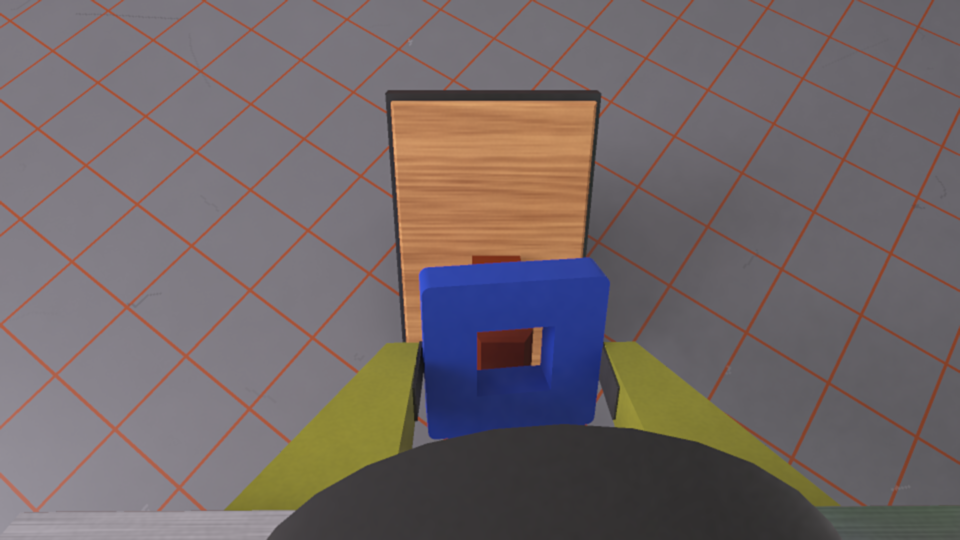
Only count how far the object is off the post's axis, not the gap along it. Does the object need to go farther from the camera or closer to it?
Farther from the camera, by 9.3 mm.
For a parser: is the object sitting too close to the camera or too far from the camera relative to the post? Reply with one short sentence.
It is too close to the camera.
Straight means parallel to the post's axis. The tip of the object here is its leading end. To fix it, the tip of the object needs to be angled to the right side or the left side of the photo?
It needs to be angled to the right side.
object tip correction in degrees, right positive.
8
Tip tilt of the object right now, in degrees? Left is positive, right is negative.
+8°
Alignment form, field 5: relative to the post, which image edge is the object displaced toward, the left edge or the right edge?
Right edge
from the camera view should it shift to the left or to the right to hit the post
to the left
